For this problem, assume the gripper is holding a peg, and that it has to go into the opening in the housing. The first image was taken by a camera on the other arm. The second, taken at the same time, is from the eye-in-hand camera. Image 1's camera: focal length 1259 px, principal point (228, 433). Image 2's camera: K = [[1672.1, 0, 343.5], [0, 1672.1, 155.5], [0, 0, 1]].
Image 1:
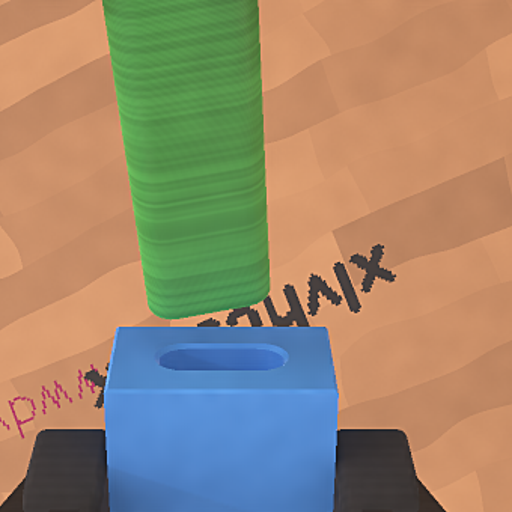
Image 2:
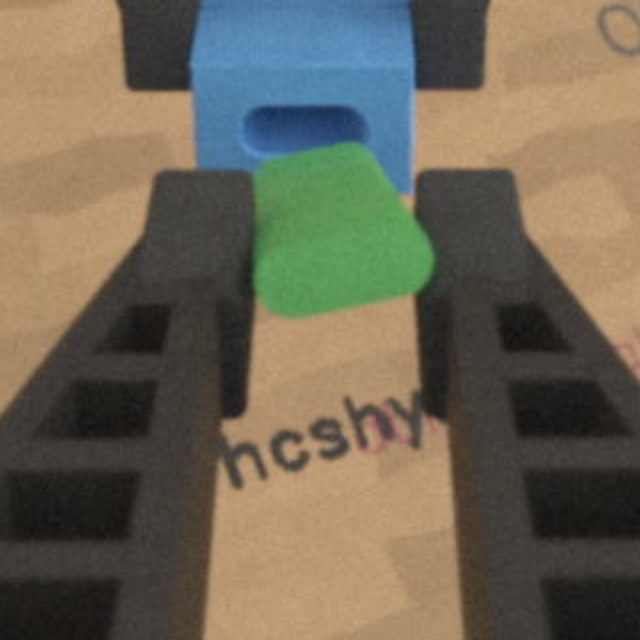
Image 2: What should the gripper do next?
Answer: Tilt the peg's tail end 2° left and 23° to the far side, pivoting on its tip. Twist it 11° clockwise, as seen from its tail end. Shift the peg 1.6 mm left and 1.9 mm to the near side. Then guide it straight in.
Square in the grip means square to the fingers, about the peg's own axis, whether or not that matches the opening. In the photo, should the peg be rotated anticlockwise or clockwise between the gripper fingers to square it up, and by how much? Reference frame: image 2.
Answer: It should be rotated 11° clockwise between the fingers.
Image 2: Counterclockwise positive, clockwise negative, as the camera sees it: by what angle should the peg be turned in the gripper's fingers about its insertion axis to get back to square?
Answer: -11°
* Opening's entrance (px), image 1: (221, 356)
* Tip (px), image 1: (209, 293)
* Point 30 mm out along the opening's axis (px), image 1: (220, 113)
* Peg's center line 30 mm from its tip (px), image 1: (189, 87)
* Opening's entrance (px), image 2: (303, 132)
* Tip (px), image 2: (314, 176)
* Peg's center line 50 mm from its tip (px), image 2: (335, 243)
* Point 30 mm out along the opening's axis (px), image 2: (297, 262)
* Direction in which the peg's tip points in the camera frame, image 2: [-0.06, -0.11, 0.99]
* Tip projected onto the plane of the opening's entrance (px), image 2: (315, 146)
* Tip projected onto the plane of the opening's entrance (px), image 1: (209, 349)
